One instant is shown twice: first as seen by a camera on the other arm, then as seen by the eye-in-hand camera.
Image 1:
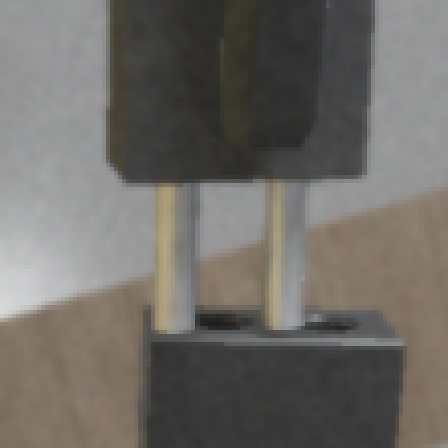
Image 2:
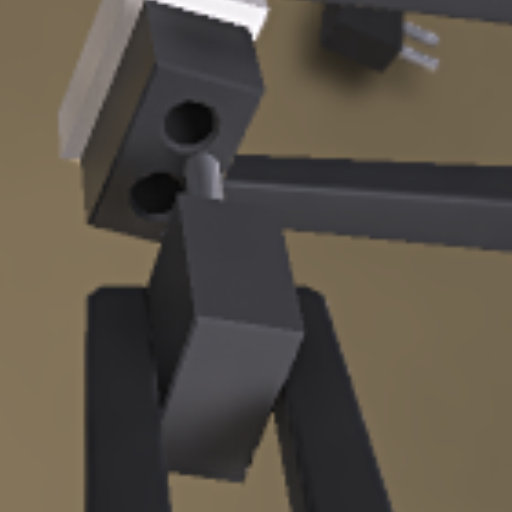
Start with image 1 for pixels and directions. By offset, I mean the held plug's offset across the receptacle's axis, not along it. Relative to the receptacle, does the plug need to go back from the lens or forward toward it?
Back from the lens, 3.4 mm.

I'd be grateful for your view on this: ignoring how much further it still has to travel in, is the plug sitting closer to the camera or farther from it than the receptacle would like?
closer

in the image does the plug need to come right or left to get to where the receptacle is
right

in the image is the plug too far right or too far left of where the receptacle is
too far left
